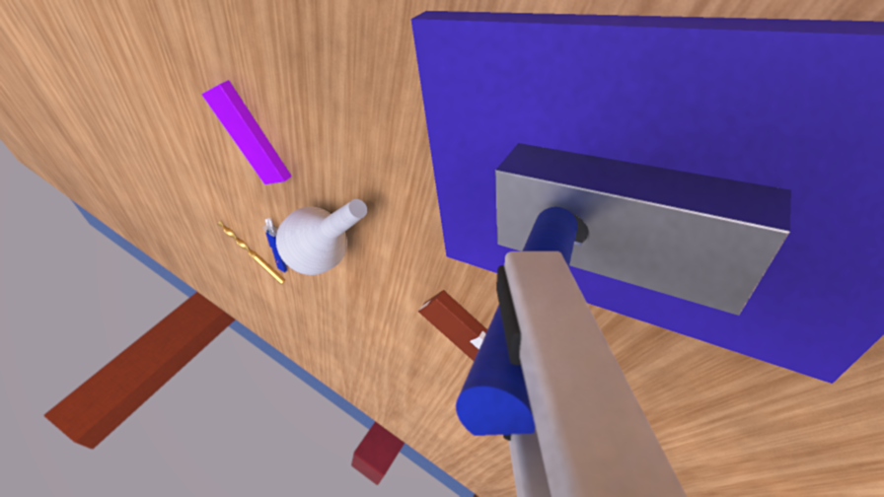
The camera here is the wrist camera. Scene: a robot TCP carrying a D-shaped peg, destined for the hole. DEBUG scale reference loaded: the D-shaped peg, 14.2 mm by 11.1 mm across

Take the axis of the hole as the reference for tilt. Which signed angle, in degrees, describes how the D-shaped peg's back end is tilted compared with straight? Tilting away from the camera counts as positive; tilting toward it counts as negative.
-19°

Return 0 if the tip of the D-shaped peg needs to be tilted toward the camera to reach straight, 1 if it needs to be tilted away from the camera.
0

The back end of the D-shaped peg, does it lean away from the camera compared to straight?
No

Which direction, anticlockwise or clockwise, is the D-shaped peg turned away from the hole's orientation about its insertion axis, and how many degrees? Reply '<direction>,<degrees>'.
anticlockwise,28

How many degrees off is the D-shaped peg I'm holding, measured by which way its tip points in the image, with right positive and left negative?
-5°

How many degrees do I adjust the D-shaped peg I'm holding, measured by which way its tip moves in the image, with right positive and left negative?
5°

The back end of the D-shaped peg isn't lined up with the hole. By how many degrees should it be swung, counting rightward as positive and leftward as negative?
-5°

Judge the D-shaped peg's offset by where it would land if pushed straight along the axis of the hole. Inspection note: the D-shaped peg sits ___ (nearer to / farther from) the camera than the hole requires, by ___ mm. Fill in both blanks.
Nearer to, 2 mm

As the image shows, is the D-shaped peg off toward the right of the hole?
No

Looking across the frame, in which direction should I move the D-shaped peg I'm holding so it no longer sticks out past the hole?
To the right.

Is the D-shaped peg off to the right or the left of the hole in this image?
The left
